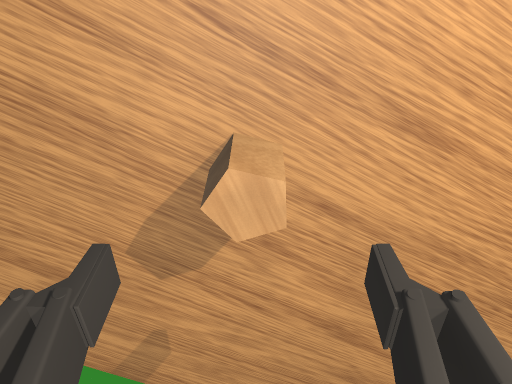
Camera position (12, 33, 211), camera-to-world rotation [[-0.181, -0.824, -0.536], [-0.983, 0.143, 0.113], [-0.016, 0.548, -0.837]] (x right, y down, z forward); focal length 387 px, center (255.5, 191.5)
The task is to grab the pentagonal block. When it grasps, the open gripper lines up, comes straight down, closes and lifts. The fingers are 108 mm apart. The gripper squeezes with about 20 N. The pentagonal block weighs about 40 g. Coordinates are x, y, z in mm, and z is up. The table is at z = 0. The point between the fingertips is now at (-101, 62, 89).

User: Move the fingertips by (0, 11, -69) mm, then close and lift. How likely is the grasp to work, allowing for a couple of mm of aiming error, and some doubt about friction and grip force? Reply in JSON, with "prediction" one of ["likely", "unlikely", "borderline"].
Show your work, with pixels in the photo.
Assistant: Open fingertips: (135, 182) and (321, 182)
Their height above the table: 20 mm
Way in: clear.
The fingers overlap it by 22 mm from their tips.
Width at the pads: 46 mm
Once gripped, the pads press on it head-on.
Weight: about 40 g
Center of mass: (248, 185), 2 mm horizontally from the middle of where it's gripped
The pads can hold that.
Answer: {"prediction": "likely"}

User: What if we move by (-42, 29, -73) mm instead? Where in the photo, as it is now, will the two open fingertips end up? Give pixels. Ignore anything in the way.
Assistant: (133, 237) and (298, 237)

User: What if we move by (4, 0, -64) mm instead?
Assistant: (149, 178) and (341, 177)
